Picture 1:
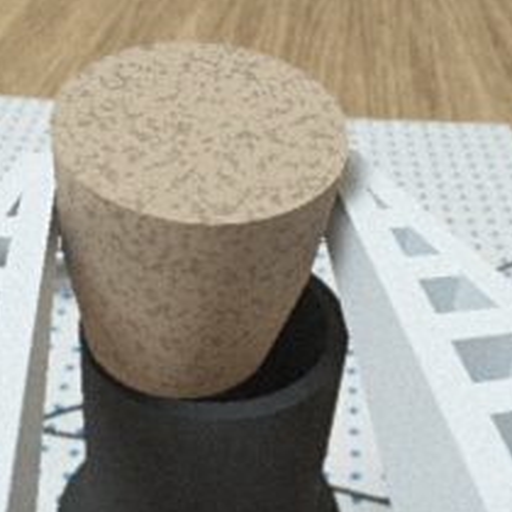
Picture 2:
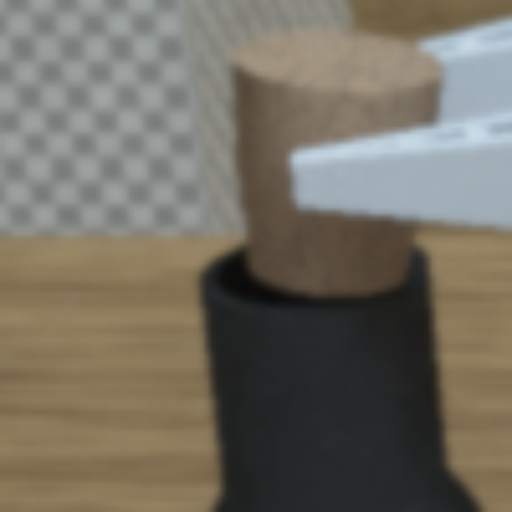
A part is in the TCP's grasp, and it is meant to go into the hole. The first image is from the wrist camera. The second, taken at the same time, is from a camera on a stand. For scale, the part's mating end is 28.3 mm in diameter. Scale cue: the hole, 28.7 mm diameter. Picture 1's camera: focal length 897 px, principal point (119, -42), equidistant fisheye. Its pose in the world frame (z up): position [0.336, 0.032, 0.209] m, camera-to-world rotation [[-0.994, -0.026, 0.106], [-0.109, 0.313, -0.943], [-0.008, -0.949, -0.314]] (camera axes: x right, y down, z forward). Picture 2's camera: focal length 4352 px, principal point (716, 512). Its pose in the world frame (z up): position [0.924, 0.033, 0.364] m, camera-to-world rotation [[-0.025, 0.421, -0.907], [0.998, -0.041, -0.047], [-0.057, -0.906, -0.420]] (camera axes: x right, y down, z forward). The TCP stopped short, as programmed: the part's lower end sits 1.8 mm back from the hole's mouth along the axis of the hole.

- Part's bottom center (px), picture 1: (178, 324)
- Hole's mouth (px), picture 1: (214, 321)
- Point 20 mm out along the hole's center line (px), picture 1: (222, 190)
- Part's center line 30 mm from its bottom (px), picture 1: (199, 131)
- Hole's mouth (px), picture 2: (314, 270)
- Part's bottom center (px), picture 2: (328, 269)
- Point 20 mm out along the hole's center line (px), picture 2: (300, 141)
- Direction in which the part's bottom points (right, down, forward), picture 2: [-0.08, 0.92, 0.37]
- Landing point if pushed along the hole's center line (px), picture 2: (329, 280)
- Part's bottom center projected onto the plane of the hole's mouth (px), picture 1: (177, 334)
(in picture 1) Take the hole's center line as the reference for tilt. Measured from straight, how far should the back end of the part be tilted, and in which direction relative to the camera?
8°, away from the camera
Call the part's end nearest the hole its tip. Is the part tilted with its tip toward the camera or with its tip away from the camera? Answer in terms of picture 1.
It's tilted 8° with its tip away from the camera.
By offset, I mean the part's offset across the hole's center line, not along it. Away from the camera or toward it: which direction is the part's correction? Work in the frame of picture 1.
Away from the camera.
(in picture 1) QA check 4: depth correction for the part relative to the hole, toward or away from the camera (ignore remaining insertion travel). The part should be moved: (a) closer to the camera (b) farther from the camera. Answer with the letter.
b
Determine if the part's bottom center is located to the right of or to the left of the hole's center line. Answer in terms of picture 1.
Left
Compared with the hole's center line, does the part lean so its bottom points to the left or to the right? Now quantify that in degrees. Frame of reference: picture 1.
Left, 3 degrees
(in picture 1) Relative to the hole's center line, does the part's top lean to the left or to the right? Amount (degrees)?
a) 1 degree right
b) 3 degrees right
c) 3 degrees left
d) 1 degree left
b
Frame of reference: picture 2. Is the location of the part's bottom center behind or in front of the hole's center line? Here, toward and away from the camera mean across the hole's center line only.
In front
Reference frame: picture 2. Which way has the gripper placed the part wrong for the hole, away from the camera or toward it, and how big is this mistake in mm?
Toward the camera, 4.8 mm.
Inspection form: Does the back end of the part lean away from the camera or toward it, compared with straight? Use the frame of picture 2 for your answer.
The back end leans 2° away from the camera.
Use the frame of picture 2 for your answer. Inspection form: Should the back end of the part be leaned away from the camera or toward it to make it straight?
The back end should be leaned 2° toward the camera.
